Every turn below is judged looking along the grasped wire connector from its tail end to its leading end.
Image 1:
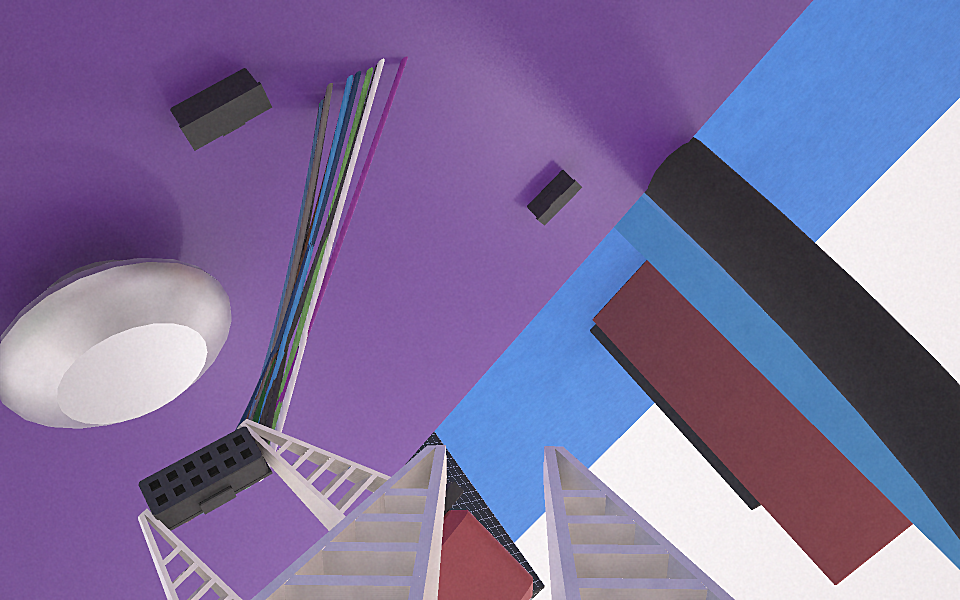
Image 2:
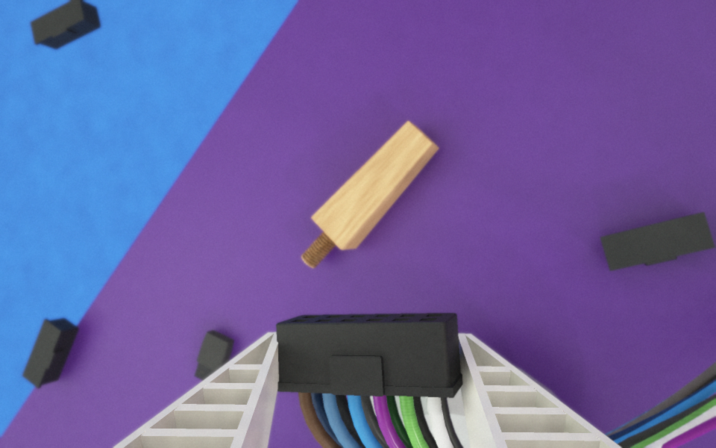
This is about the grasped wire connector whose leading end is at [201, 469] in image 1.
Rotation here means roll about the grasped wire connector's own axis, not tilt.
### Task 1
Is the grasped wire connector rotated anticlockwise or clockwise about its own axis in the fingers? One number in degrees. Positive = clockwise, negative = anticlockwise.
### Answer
-19
